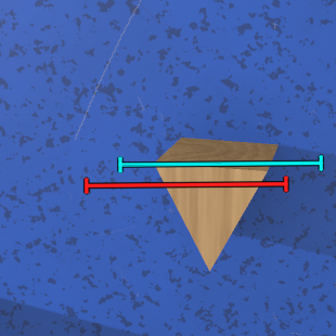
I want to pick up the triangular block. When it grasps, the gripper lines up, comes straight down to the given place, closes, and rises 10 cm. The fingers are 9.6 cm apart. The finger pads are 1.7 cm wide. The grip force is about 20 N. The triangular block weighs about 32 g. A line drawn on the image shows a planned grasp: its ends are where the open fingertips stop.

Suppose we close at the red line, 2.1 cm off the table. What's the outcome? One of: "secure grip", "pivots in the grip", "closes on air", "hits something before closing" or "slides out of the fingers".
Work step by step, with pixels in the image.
Open fingertips: [86, 185] and [286, 183]
Way in: clear.
The fingers overlap it by 2.2 cm from their tips.
Width at the pads: 4.0 cm
Once gripped, the pads press on it about 25° from head-on.
Weight: about 32 g
Center of mass: [220, 186], 0.2 cm horizontally from the middle of where it's gripped
The pads can hold that.
Answer: secure grip
